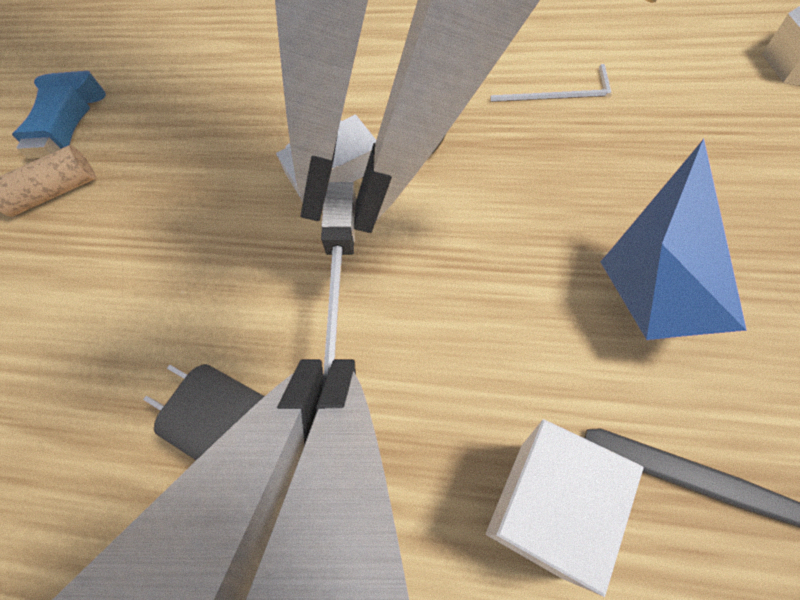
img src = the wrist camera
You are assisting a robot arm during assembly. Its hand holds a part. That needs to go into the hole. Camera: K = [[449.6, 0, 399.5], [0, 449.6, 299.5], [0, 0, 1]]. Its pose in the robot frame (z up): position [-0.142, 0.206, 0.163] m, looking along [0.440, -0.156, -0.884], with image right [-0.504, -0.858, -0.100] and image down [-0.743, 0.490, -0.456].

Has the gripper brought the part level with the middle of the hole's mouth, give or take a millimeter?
yes

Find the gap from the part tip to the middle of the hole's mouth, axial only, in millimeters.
0 mm

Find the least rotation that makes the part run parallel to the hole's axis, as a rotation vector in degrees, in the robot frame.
[0, 0, 0]

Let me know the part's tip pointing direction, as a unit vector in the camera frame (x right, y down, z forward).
[0.00, -0.90, 0.43]

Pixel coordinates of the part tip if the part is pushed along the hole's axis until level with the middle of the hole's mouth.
[337, 247]

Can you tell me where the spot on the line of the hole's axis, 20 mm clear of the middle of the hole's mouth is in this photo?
[333, 301]

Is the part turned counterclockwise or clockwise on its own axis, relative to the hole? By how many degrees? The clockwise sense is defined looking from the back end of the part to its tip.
Unclear from this view: somewhere between 27° clockwise and 18° counterclockwise. A closer look or another angle would help.

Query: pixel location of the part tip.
[337, 248]

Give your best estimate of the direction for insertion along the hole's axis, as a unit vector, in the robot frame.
[0.86, -0.51, 0.03]

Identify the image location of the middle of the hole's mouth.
[337, 247]

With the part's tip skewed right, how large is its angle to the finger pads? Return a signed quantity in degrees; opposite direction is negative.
0

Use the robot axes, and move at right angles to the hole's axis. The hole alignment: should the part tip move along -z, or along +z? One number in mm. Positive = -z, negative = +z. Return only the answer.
0

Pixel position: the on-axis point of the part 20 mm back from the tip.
[333, 302]

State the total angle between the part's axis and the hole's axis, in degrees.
0°
